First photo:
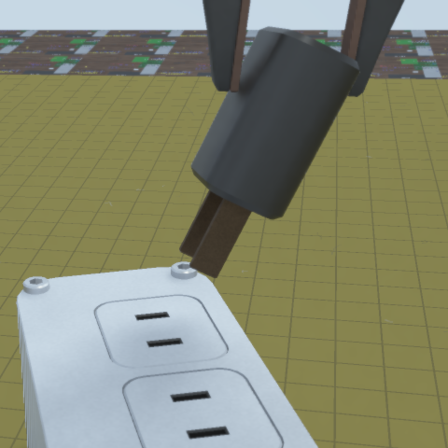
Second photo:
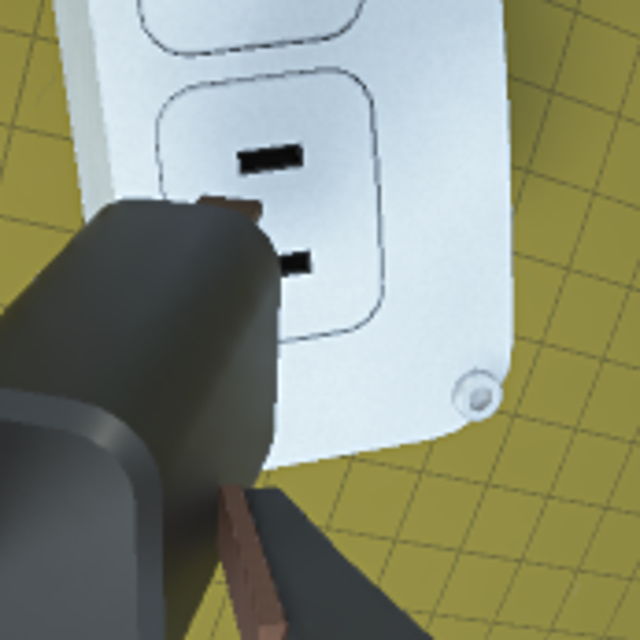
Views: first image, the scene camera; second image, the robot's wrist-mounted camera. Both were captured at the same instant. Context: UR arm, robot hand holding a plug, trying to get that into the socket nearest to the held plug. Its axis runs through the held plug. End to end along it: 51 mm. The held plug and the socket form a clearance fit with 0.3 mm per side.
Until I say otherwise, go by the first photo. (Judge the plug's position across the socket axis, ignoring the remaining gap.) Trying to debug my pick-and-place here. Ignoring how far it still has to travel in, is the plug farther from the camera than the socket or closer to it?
Farther
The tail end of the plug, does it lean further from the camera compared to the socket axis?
yes
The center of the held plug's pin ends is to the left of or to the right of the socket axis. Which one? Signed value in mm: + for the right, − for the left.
8
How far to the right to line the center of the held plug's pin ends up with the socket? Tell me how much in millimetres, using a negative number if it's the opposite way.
-8
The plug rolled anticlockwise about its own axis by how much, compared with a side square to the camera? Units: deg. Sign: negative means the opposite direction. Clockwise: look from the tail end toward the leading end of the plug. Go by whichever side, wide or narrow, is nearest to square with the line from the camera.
17
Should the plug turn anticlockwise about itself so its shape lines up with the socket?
yes
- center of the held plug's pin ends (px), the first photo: (196, 264)
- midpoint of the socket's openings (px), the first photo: (158, 328)
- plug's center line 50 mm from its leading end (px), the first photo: (307, 49)
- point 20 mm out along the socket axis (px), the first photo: (157, 246)
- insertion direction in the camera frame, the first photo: [0.05, 0.90, 0.43]
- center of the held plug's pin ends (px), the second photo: (232, 261)
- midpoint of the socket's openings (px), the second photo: (275, 213)
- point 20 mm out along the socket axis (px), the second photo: (328, 261)
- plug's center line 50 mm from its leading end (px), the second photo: (37, 562)
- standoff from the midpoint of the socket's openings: 15 mm
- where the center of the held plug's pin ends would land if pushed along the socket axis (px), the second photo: (202, 225)
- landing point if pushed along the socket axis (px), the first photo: (195, 324)
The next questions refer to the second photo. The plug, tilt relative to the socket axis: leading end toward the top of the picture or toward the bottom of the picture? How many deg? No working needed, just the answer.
up, 10°
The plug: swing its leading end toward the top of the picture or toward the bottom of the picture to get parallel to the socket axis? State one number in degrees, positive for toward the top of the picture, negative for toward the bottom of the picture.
-10
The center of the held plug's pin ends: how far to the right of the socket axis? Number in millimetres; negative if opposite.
-8
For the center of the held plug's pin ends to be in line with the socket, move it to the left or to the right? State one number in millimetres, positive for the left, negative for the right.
-8
